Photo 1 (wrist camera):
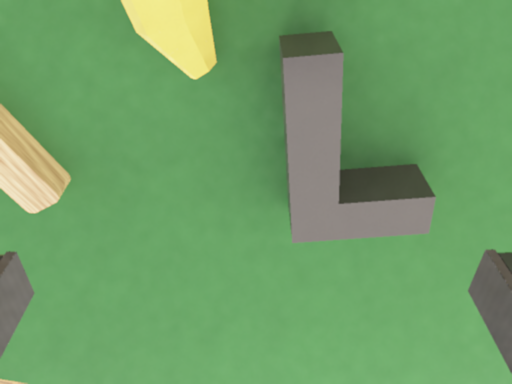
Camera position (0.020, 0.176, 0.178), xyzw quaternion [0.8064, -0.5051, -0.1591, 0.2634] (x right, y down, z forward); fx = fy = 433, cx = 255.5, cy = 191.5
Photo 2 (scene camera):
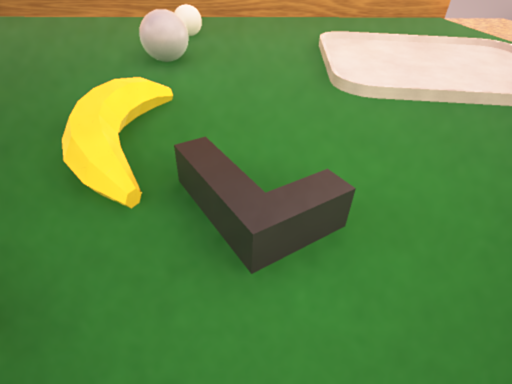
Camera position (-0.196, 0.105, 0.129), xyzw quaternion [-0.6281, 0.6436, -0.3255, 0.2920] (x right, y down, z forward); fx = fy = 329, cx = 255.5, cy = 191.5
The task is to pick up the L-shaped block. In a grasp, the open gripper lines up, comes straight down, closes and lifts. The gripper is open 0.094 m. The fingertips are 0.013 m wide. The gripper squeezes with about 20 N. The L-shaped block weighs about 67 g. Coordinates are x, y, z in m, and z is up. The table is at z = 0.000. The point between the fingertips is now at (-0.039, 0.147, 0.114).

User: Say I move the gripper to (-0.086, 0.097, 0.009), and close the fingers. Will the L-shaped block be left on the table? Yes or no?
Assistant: Yes

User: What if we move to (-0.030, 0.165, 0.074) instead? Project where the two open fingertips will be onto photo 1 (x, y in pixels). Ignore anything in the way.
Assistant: (27, 117) and (386, 116)

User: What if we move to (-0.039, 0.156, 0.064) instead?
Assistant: (66, 138) and (381, 138)
